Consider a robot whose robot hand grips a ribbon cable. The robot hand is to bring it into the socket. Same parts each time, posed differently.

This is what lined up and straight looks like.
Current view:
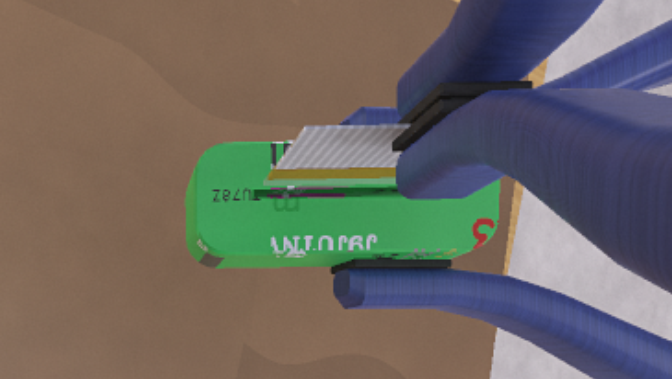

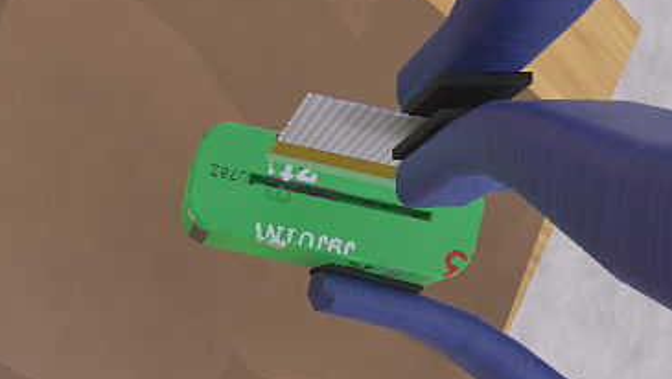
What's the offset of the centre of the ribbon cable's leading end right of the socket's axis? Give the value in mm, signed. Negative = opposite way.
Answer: 0.0
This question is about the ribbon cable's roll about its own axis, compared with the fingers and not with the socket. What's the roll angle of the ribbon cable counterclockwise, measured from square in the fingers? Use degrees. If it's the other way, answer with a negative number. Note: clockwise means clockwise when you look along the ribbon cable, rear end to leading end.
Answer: -13
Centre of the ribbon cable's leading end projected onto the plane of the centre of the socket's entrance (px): [340, 196]

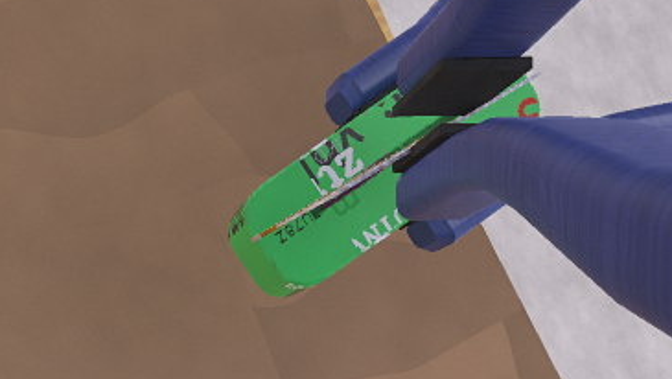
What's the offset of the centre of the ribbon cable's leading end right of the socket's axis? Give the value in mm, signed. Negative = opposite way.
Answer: -9.9
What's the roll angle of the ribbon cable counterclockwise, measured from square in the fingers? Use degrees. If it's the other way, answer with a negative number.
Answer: 30
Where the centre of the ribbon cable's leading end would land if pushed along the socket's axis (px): [327, 196]

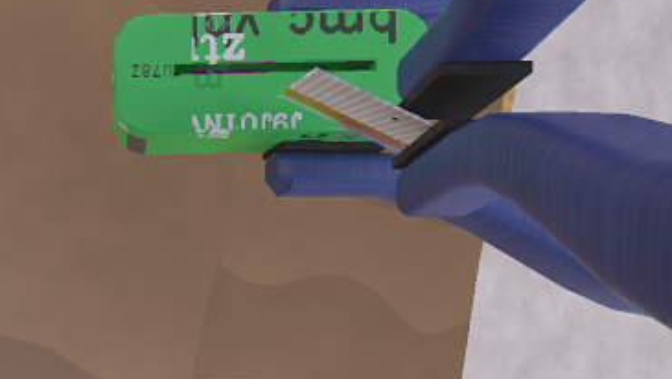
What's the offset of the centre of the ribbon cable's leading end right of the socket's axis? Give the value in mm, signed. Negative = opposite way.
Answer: 13.4
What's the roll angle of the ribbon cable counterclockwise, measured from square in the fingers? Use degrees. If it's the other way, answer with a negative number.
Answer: -25
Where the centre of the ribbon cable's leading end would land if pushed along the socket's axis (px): [363, 141]

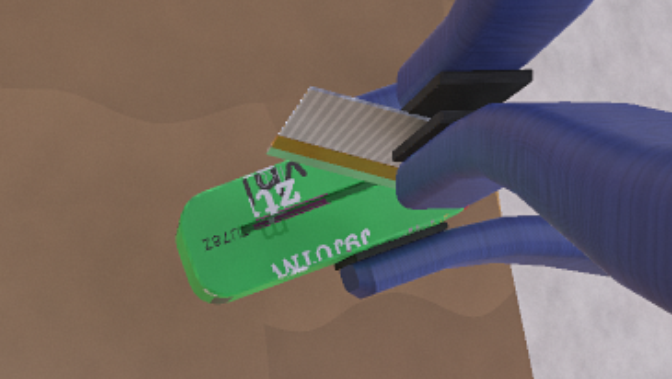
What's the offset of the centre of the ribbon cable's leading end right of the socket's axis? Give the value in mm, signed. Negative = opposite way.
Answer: 2.4
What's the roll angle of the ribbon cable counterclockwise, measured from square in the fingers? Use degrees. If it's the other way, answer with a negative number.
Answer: -16
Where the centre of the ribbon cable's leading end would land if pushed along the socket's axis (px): [346, 192]

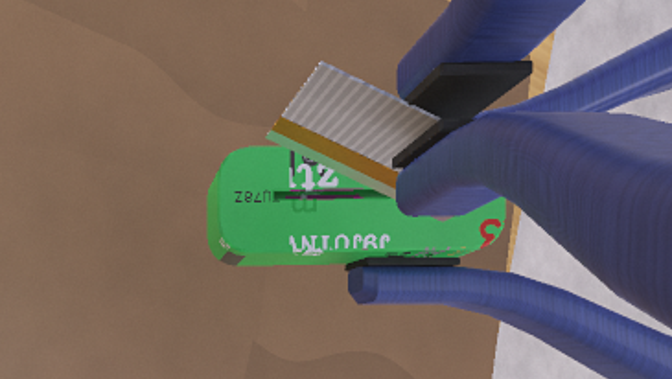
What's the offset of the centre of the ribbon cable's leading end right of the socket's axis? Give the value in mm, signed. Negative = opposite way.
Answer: -5.6
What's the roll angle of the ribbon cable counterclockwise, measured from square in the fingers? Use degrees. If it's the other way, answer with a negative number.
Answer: -25
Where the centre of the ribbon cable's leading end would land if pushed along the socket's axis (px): [330, 199]

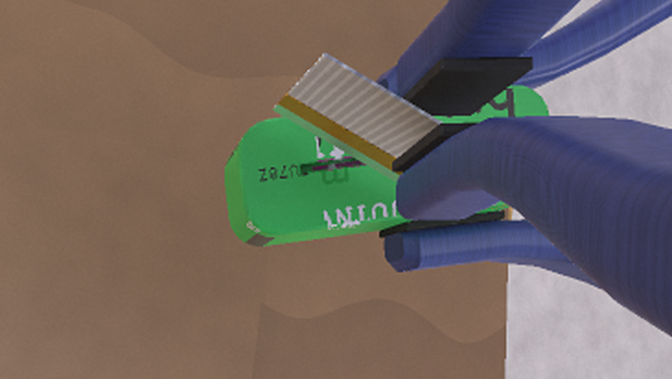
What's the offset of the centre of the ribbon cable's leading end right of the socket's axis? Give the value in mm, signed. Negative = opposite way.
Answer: -7.0
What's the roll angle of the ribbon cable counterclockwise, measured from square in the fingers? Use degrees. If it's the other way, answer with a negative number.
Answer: -29
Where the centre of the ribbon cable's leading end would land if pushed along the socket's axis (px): [352, 162]

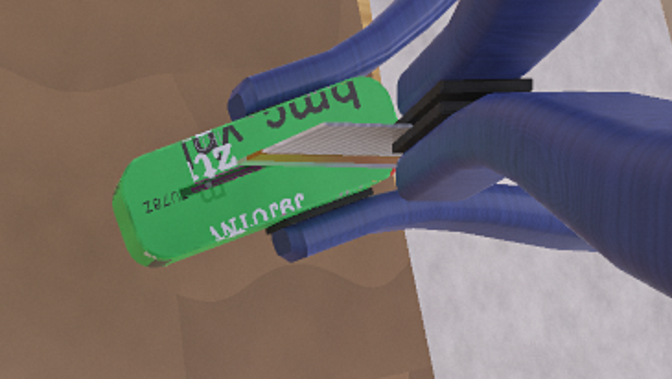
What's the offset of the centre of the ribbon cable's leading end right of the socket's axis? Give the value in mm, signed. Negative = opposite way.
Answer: 5.6
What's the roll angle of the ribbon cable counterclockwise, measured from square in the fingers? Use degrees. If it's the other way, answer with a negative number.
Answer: 1
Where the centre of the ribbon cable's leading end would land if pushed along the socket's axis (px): [299, 186]
